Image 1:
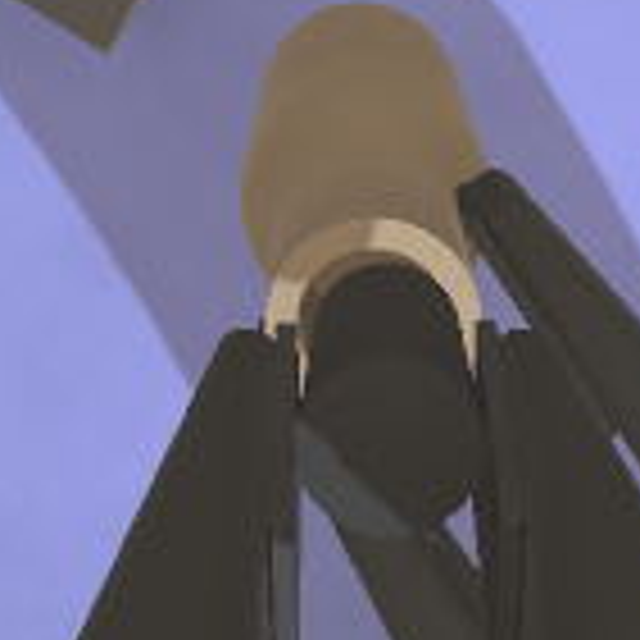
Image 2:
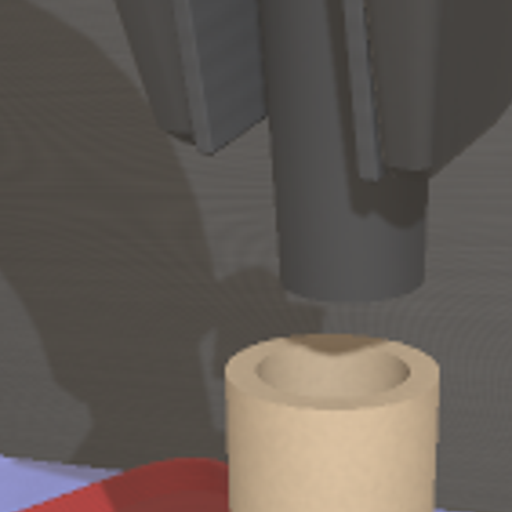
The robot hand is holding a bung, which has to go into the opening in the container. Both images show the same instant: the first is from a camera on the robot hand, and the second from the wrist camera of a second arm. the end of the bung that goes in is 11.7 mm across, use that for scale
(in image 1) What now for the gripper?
Shift the bung 1 mm left and 1 mm farther from the camera. Then guide it straight in.
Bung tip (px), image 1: [387, 334]
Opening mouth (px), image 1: [374, 324]
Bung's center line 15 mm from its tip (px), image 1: [388, 405]
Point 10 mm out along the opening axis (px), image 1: [376, 363]
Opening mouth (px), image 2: [332, 369]
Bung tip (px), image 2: [352, 278]
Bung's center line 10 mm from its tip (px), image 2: [350, 141]
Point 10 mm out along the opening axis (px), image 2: [333, 240]
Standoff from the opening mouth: 7 mm
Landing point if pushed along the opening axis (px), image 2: [351, 367]
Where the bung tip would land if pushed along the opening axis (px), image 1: [385, 308]
